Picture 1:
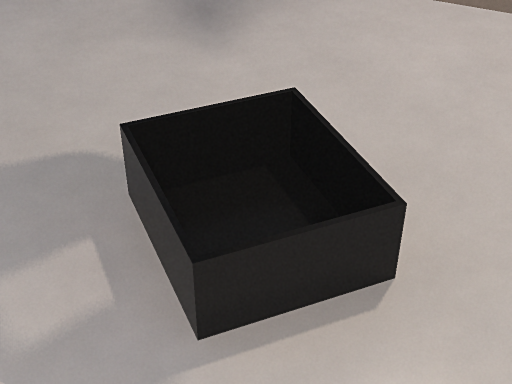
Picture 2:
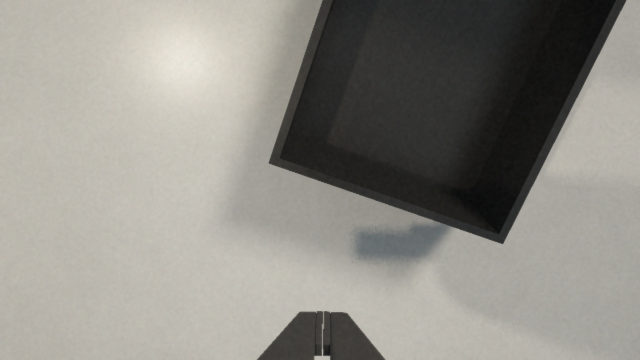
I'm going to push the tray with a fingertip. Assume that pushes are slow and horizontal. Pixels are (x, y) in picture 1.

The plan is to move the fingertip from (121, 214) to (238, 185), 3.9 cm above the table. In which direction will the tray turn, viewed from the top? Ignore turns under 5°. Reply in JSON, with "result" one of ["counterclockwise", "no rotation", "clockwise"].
{"result": "no rotation"}
